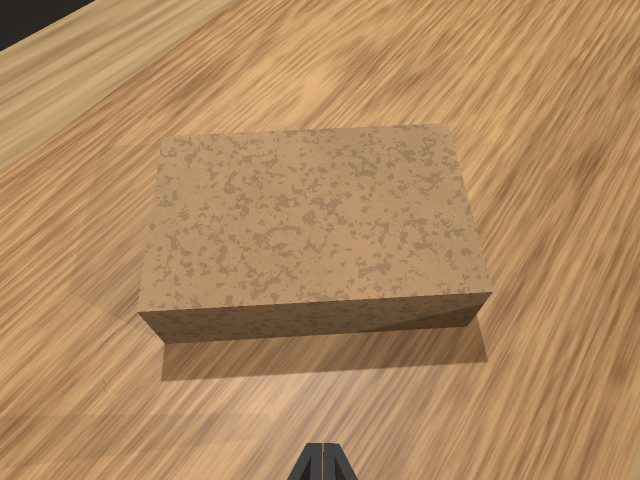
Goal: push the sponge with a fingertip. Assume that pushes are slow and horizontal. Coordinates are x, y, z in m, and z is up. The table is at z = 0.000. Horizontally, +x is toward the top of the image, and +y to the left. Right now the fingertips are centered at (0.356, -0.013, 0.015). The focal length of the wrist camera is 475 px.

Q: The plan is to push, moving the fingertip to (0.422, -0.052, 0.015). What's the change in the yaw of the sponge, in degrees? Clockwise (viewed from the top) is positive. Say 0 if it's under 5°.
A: -25

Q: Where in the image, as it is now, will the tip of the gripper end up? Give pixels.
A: (440, 237)
